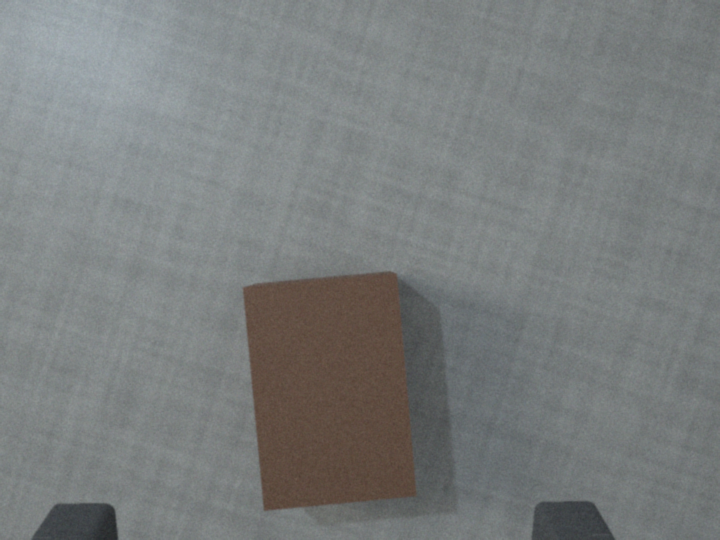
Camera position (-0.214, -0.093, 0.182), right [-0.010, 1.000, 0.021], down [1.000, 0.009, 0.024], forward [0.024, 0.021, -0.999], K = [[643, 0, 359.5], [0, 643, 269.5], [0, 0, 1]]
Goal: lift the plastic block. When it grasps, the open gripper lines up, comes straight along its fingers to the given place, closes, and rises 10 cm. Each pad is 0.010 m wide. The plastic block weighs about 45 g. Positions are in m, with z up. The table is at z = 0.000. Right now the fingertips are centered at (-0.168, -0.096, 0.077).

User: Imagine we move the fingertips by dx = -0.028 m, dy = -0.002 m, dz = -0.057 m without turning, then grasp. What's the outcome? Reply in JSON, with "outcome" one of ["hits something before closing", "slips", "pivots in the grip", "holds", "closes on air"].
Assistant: {"outcome": "holds"}

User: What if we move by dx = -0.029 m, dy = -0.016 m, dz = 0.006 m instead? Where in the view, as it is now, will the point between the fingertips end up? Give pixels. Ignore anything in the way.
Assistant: (223, 367)

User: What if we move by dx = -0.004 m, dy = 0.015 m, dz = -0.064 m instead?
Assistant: (391, 414)

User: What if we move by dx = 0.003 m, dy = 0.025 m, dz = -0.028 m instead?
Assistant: (447, 488)

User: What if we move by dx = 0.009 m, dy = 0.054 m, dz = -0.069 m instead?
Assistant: (530, 458)

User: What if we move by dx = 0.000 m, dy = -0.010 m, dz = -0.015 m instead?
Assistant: (277, 500)

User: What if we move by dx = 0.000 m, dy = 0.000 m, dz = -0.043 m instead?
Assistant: (332, 453)
